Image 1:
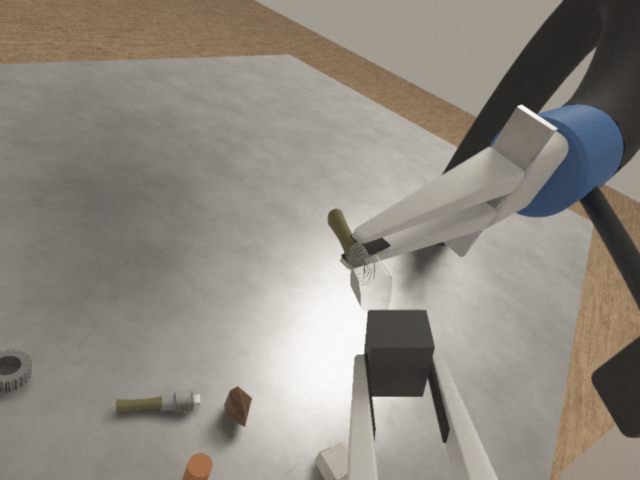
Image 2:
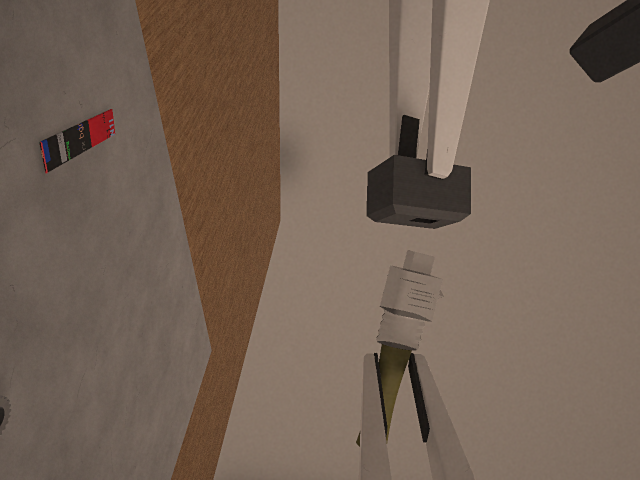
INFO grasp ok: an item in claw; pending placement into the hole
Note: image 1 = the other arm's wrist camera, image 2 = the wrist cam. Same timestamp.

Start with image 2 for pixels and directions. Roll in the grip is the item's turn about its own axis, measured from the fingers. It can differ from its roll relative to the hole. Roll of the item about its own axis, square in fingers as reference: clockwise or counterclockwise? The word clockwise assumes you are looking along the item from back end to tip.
clockwise

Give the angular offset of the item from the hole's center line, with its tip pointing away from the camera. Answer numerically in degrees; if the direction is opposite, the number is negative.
-8

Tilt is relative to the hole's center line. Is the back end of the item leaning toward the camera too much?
No

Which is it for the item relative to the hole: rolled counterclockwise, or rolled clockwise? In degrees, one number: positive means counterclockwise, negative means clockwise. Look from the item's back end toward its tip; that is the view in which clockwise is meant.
0

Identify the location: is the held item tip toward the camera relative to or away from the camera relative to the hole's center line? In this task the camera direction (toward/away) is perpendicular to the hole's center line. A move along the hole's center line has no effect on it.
away

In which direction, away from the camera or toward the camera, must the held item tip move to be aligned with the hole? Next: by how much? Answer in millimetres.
toward, 5.3 mm

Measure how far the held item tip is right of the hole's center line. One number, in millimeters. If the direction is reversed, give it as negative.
-0.7

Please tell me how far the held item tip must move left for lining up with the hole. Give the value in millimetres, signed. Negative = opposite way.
-0.7
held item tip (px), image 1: (382, 304)
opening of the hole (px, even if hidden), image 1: (399, 329)
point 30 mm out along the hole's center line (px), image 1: (389, 265)
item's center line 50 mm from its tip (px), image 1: (341, 230)
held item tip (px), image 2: (421, 253)
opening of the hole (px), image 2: (424, 220)
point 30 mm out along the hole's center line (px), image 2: (422, 324)
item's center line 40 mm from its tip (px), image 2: (387, 381)
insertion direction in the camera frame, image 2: [0.05, -0.99, 0.16]
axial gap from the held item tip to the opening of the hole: 8.9 mm
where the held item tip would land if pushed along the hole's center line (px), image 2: (421, 224)
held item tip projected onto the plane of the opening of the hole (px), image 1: (385, 324)

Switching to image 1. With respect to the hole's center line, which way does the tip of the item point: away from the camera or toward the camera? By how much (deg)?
toward, 5 degrees

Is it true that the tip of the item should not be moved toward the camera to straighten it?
Yes

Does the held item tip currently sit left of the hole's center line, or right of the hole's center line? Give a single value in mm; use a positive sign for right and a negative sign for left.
-4.5
